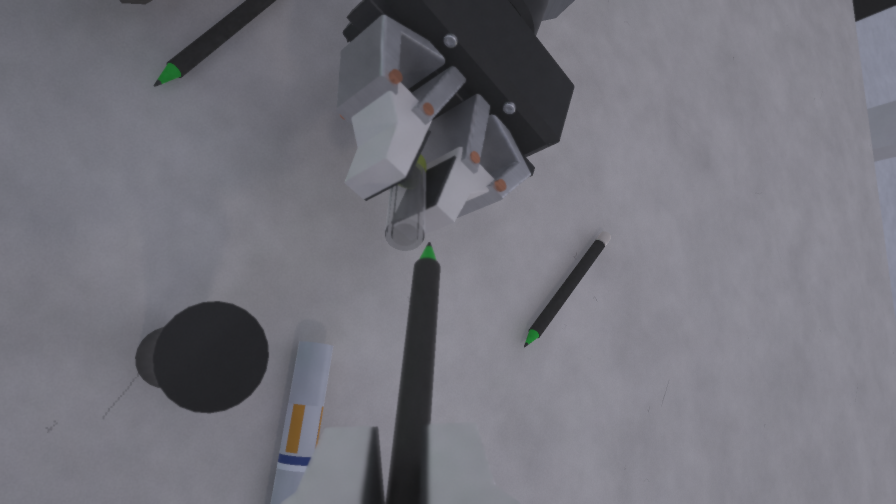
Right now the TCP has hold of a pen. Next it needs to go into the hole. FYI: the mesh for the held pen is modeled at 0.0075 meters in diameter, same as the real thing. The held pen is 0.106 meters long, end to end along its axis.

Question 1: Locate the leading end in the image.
[429, 242]
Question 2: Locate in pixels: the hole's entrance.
[404, 234]
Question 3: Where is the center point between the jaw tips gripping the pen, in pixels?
[403, 472]
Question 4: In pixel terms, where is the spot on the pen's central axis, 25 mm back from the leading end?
[423, 302]
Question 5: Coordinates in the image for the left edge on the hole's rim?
[390, 234]
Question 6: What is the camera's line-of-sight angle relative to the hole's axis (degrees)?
35.1
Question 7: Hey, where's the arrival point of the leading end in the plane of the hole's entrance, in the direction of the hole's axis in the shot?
[429, 236]
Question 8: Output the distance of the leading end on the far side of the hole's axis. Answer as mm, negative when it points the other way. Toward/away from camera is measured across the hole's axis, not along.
0.3
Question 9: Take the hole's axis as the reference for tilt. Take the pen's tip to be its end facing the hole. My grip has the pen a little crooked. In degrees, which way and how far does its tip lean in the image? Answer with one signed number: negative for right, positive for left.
-2.7°
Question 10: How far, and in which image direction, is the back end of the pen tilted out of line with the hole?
2.7° to the left
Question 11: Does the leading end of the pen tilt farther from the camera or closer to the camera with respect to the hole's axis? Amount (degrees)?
3.1° closer
